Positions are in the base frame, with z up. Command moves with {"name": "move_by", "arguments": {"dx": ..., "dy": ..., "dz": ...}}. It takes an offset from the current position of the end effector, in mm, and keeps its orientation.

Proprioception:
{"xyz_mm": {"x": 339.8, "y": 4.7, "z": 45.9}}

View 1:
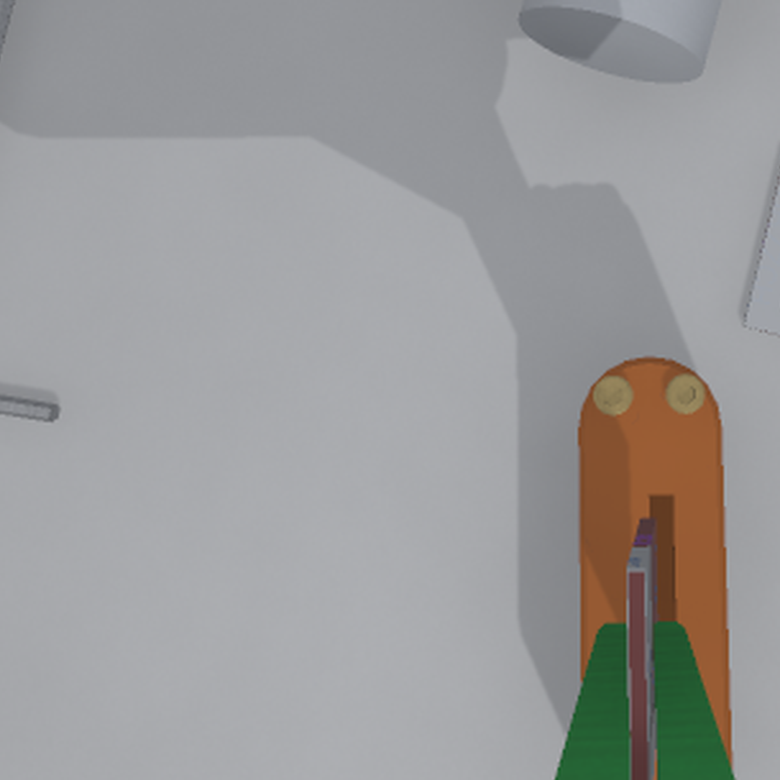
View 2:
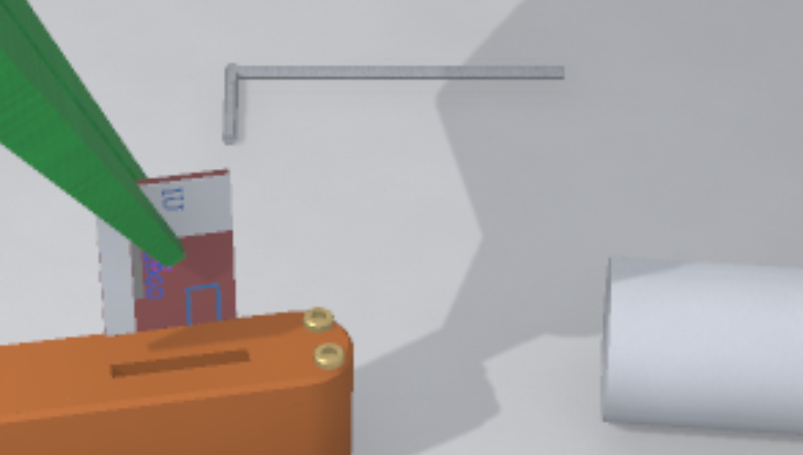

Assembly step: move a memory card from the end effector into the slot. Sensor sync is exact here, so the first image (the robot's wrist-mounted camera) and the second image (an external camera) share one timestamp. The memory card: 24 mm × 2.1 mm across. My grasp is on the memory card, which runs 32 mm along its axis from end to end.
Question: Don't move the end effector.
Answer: {"name": "move_by", "arguments": {"dx": 0.0, "dy": 0.0, "dz": 0.0}}
